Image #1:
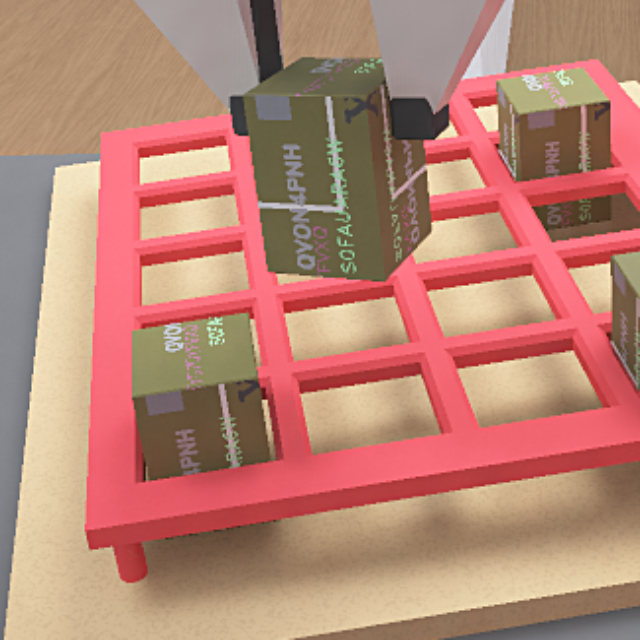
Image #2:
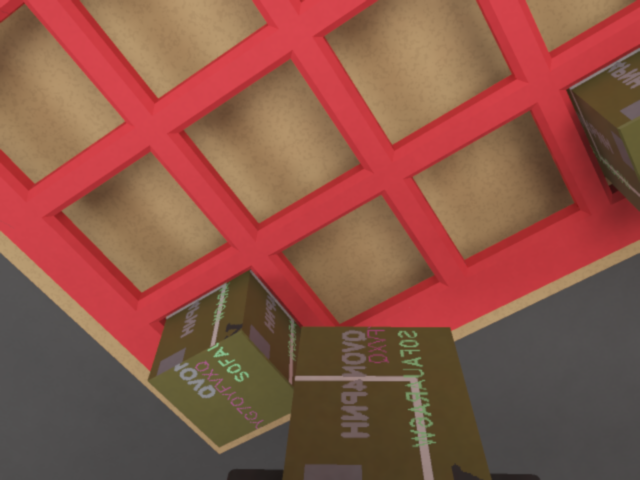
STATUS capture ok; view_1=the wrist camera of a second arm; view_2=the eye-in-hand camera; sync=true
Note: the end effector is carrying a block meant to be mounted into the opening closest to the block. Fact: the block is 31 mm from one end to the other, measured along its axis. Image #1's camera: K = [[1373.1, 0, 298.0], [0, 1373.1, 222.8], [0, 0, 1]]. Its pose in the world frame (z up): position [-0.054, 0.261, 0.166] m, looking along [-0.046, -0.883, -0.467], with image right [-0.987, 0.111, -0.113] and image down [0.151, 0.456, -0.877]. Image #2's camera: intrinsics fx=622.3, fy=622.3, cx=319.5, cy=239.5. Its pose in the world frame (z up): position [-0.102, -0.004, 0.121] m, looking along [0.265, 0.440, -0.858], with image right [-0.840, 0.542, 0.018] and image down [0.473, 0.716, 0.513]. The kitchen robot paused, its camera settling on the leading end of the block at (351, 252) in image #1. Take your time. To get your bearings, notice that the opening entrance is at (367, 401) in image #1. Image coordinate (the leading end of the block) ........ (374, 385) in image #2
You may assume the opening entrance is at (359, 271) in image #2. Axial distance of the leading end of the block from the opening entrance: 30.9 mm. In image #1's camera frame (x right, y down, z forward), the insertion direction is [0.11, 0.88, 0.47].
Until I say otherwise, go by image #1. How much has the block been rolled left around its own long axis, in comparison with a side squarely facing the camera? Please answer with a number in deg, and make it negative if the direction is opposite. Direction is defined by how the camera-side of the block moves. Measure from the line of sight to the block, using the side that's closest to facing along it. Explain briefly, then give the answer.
Across its leading end, its midline runs from (295, 248) to (409, 256)
Square to the camera, that would run from (289, 259) to (414, 245)
So it's rolled about 26° left
So: 26
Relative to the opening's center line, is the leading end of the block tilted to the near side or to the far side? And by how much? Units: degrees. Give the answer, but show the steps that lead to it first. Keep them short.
Leading end at (351, 252)
30 mm back along its center line: (331, 82)
If it were straight, that would be at (333, 89)
The difference has a component of 8.6 px to the far side
At about 2.37 px/mm, that's 8.6 / 2.37 = 3.6 mm
Its tail end leans asin(3.6 / 30) = 7° that way, so its leading end points to the near side
So: 7° to the near side
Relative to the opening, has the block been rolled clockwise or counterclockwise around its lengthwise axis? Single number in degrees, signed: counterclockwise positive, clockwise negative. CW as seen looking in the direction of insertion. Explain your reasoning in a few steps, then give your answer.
Across its leading end, its midline runs from (295, 248) to (409, 256)
Matched to the opening, that would run from (289, 261) to (413, 243)
So it's rolled about 31° clockwise
So: -31
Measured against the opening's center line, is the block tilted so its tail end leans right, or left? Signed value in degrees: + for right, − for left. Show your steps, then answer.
Leading end at (351, 252)
30 mm back along its center line: (331, 82)
If it were straight, that would be at (333, 89)
The difference has a component of 0.9 px left
At about 6.22 px/mm, that's 0.9 / 6.22 = 0.1 mm
Its tail end leans asin(0.1 / 30) = 0° that way
So: 0
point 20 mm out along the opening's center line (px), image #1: (357, 307)
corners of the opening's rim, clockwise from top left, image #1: (297, 375), (419, 356), (444, 429), (311, 450)
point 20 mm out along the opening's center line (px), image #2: (368, 338)
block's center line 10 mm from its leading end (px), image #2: (377, 431)
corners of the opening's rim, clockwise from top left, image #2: (276, 257), (382, 197), (440, 285), (340, 336)
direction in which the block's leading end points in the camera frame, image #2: [0.04, -0.42, 0.91]
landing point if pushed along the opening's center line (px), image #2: (359, 271)
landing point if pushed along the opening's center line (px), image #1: (367, 401)
